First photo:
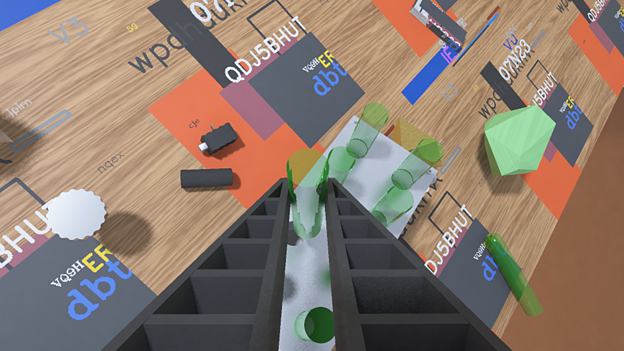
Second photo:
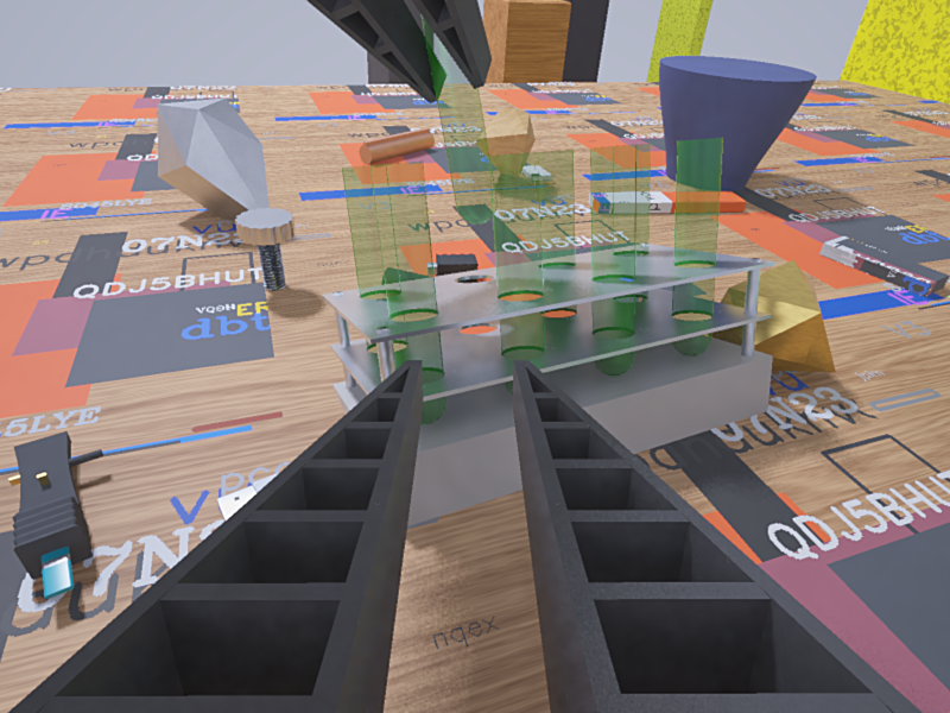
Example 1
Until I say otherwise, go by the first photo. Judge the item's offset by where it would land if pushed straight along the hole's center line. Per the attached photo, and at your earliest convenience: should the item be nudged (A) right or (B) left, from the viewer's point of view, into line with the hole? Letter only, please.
B
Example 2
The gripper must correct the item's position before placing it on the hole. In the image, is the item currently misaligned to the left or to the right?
To the right
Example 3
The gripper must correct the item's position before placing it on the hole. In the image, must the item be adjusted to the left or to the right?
To the left
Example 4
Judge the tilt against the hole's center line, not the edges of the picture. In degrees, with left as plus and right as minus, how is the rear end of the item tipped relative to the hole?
+7°
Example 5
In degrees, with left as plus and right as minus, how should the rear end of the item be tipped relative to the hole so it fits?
-7°
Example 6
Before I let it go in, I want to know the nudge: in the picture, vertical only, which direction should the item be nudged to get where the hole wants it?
Up
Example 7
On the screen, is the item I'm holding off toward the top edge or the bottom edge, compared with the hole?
bottom
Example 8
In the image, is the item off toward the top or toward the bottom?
Bottom
